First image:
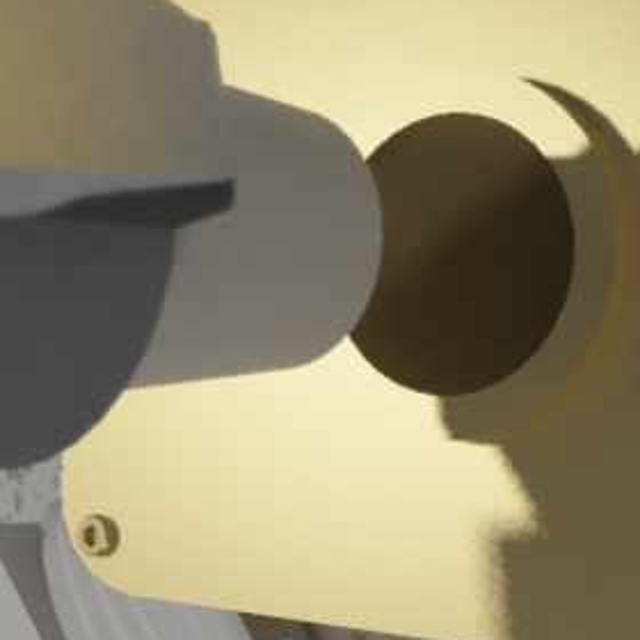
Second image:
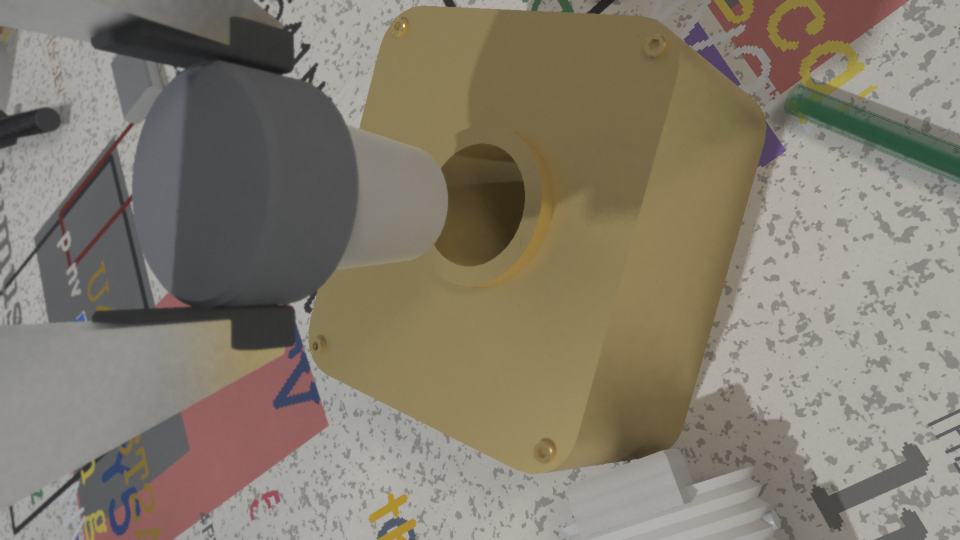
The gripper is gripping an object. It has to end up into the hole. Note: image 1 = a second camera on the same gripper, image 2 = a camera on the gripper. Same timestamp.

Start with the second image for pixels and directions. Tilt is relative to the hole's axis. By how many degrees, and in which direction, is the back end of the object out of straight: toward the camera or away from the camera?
2.4°, toward the camera
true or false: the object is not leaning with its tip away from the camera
false
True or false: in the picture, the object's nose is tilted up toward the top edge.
True
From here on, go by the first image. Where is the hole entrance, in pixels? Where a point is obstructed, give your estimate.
(447, 254)
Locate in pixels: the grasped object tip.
(281, 239)
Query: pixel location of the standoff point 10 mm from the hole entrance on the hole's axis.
(385, 242)
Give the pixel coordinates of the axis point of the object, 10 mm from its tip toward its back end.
(189, 230)
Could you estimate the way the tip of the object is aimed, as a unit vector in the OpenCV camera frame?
[0.60, 0.00, 0.80]
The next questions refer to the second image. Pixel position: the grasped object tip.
(403, 203)
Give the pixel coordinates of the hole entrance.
(473, 204)
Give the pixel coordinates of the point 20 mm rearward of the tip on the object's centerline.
(318, 195)
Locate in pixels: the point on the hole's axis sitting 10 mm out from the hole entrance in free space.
(441, 195)
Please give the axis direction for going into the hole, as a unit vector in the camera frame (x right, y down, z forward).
[0.61, 0.12, 0.79]
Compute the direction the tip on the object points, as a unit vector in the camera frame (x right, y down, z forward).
[0.60, 0.00, 0.80]
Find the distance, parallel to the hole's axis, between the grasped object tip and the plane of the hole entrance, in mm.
20 mm
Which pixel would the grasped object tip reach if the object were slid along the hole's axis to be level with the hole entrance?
(471, 221)
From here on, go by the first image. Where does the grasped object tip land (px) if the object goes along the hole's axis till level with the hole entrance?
(414, 261)
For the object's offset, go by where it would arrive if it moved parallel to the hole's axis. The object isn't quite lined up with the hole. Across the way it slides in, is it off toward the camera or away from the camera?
away
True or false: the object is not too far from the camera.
False
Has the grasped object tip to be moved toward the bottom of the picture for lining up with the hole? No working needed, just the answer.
No
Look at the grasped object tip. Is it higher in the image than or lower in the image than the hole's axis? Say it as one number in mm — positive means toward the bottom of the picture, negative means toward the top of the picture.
1
